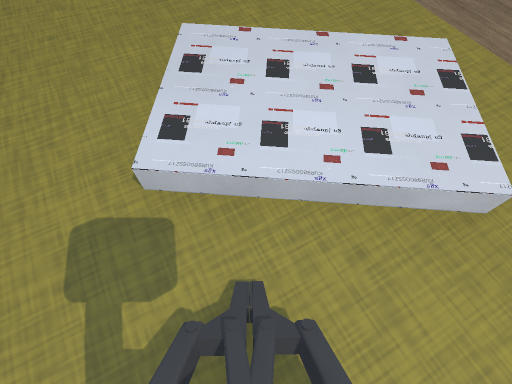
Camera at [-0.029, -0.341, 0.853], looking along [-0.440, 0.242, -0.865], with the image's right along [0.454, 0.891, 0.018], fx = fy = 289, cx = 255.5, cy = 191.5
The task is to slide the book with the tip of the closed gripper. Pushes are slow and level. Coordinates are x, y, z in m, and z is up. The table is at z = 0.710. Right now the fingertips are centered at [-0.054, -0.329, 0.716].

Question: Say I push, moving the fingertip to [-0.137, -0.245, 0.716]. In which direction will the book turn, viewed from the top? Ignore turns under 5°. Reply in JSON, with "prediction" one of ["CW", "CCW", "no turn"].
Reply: {"prediction": "no turn"}

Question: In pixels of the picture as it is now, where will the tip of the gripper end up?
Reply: [308, 112]

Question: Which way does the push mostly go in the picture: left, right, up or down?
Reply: up
